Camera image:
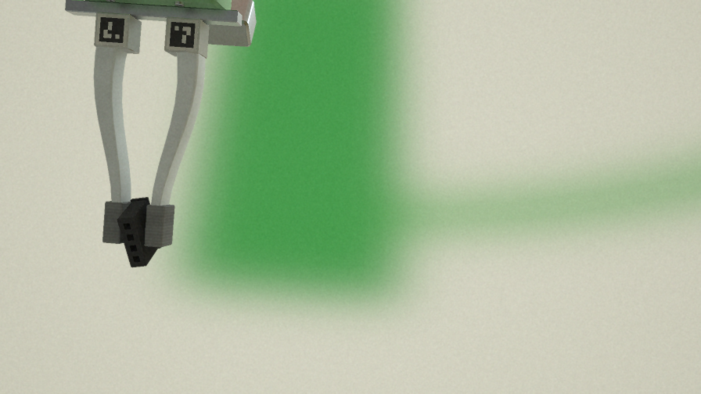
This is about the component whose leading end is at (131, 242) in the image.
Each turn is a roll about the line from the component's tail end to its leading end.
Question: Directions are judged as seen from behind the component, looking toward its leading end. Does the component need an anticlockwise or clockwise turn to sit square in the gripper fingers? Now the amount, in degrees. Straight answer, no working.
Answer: 11.8 degrees anticlockwise

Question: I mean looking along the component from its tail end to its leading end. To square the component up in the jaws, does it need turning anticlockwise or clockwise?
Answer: anticlockwise

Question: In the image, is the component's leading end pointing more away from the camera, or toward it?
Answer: toward

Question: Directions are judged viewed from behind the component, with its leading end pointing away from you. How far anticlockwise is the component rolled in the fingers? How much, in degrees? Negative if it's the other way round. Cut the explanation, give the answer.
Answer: -11.8

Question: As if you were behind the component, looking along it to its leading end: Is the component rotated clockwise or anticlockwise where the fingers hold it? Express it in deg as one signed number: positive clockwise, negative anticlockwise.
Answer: 11.8
